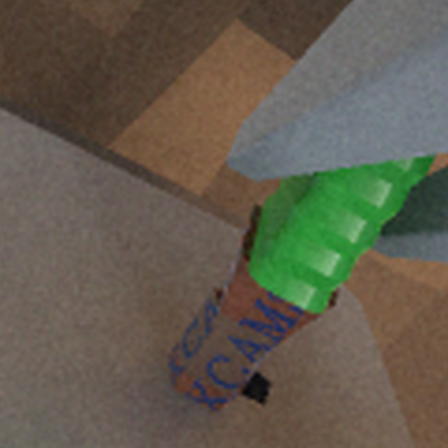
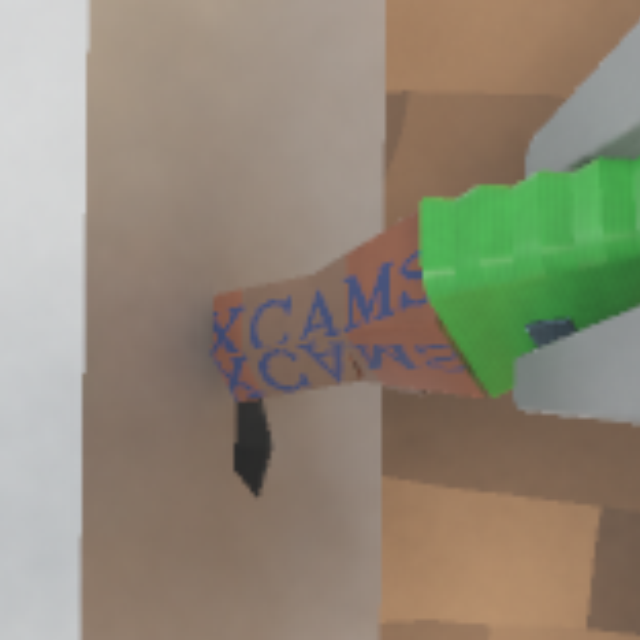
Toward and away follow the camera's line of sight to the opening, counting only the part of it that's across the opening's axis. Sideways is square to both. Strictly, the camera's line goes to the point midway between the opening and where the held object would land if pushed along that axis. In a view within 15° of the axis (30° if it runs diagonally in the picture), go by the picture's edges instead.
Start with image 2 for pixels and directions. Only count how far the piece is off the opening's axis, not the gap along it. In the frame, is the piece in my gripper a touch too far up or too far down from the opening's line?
up
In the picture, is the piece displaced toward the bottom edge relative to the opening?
No
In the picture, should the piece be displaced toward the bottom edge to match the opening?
Yes
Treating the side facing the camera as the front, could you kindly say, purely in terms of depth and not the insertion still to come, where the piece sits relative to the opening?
In front of it
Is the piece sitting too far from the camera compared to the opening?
No
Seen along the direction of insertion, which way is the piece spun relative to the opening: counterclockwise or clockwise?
It's spun clockwise.
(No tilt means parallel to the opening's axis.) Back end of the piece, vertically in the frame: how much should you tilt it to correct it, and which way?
5.8°, down
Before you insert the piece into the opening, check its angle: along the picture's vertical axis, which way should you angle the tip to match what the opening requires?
Up
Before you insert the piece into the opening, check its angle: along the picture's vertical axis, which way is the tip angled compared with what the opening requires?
Down
